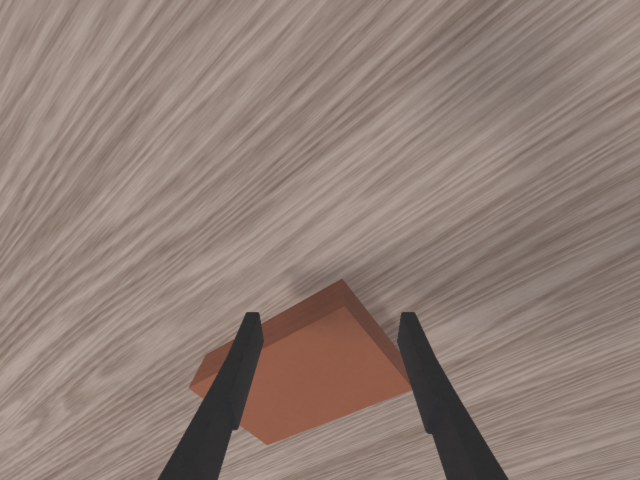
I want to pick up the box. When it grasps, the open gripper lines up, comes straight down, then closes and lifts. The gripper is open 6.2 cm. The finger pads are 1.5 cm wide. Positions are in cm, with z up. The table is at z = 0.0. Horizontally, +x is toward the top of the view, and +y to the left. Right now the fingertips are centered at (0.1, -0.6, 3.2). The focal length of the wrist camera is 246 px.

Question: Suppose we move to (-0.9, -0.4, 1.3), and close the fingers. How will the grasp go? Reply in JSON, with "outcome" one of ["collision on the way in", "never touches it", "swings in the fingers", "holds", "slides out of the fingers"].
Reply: {"outcome": "slides out of the fingers"}

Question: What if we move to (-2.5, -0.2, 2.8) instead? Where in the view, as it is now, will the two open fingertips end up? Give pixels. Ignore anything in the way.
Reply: (261, 359) and (381, 359)

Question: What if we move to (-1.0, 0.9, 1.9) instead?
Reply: (243, 323) and (361, 323)

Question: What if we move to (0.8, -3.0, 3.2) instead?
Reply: (315, 315) and (457, 315)

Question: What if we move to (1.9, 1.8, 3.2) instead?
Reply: (202, 293) and (346, 293)

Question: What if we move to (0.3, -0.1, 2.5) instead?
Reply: (255, 312) and (385, 312)
